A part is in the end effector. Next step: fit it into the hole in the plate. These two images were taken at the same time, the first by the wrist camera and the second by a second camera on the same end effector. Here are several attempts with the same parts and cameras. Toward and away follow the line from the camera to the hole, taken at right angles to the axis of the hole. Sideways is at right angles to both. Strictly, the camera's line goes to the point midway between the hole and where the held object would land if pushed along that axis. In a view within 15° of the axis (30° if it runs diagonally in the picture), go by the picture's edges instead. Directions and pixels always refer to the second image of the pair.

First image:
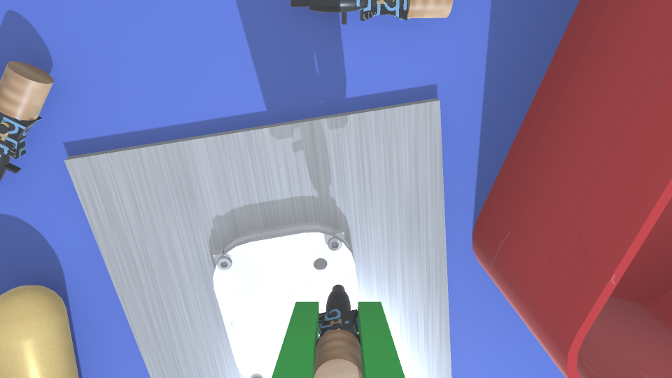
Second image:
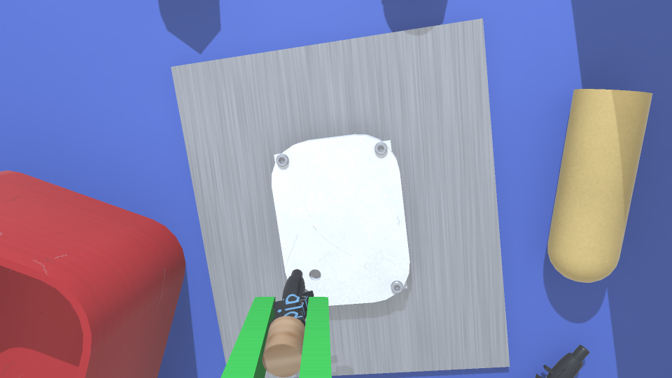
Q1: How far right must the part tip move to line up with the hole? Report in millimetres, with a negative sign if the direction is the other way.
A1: 5.9
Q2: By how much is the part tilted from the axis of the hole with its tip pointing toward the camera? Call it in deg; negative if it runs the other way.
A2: 6

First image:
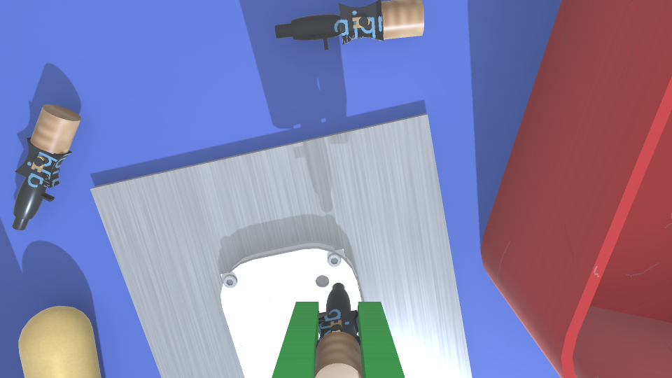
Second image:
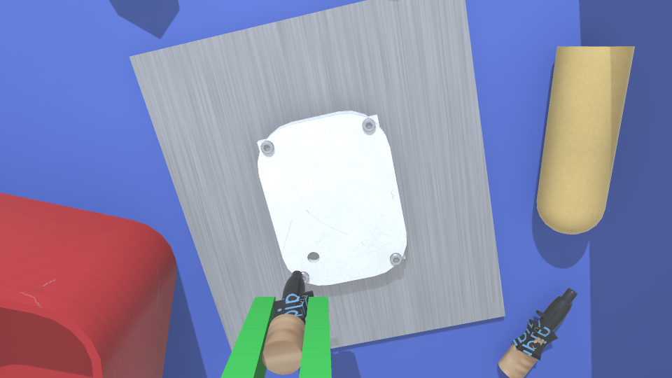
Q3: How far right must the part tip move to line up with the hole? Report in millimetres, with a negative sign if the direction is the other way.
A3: 4.8
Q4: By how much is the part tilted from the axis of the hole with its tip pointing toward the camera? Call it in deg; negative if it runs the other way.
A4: 0

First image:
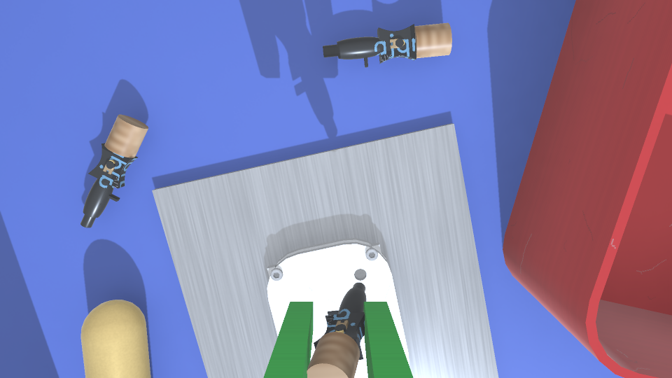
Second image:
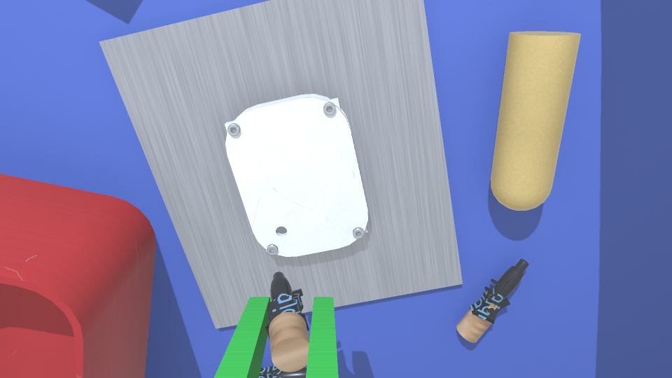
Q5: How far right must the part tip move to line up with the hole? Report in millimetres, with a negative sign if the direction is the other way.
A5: -2.7
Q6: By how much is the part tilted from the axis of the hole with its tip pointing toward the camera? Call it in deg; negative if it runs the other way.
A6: -9
